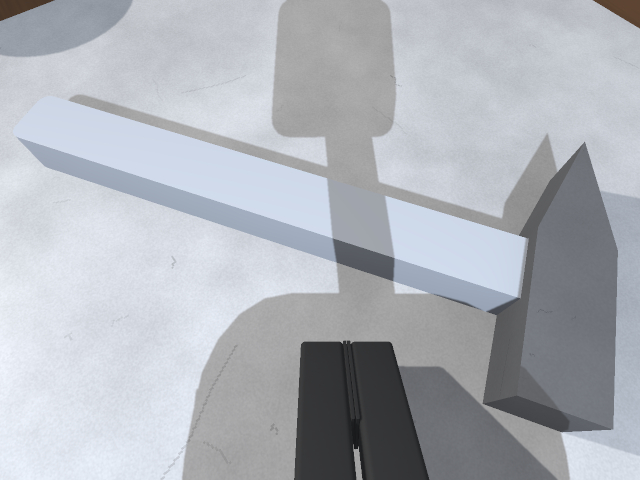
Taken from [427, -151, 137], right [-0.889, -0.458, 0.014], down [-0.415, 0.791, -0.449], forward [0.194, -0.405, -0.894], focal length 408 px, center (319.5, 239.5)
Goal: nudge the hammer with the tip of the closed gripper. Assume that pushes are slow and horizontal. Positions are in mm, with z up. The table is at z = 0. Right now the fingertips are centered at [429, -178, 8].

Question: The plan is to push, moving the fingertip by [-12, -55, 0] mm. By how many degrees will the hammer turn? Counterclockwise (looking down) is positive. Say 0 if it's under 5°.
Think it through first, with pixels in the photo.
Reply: The push goes from [346, 354] to [442, 229].
In the photo, it goes mostly up.
The center of mass is at [514, 282]. Projected to the push's height, it's at [509, 286].
The push's line passes left of the center of mass.
Pushing up, left of the center of mass, turns it clockwise.
Answer: -34
